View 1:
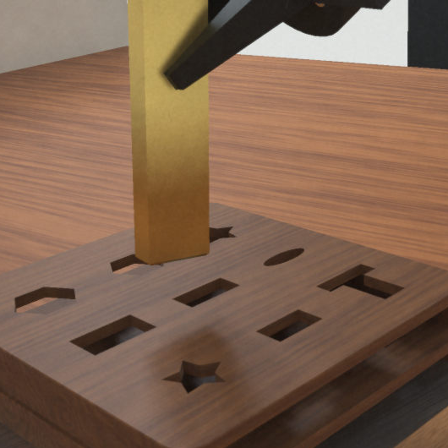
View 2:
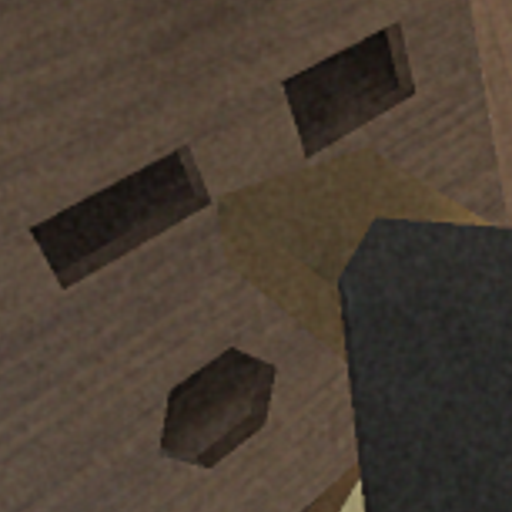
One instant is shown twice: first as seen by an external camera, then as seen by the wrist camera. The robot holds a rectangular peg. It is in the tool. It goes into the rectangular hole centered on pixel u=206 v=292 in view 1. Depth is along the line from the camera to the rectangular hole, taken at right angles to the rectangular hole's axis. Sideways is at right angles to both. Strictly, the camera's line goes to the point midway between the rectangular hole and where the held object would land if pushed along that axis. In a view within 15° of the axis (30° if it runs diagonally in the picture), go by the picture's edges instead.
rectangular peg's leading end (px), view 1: [172, 257]
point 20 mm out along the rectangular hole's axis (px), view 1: [202, 243]
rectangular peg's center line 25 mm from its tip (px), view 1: [171, 190]
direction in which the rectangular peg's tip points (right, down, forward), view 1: [-0.02, 0.96, 0.27]
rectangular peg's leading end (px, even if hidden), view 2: [295, 200]
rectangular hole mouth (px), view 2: [127, 214]
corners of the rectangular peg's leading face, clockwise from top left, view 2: [219, 197], [358, 152], [361, 202], [228, 251]
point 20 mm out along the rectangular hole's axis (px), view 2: [208, 261]
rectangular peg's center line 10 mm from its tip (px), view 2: [333, 227]
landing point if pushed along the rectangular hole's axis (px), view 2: [215, 159]
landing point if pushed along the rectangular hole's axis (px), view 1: [177, 306]
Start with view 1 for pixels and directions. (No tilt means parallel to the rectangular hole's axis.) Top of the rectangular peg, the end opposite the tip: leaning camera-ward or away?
Away
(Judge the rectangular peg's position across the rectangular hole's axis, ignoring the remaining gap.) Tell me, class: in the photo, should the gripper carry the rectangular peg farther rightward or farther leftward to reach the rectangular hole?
It should carry it farther rightward.
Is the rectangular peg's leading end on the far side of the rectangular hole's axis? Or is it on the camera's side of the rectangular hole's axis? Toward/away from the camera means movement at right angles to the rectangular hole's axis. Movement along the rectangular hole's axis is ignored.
camera's side
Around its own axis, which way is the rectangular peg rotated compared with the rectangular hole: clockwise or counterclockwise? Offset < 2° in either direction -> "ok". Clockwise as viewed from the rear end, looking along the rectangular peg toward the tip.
clockwise
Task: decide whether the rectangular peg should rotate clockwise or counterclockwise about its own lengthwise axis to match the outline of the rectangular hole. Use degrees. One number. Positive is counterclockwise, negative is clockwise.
10.5
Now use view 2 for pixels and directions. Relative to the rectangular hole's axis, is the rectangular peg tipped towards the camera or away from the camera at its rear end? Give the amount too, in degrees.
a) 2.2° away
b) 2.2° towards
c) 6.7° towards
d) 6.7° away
b
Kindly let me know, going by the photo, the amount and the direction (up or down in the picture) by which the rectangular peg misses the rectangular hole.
Up, 13.5 mm
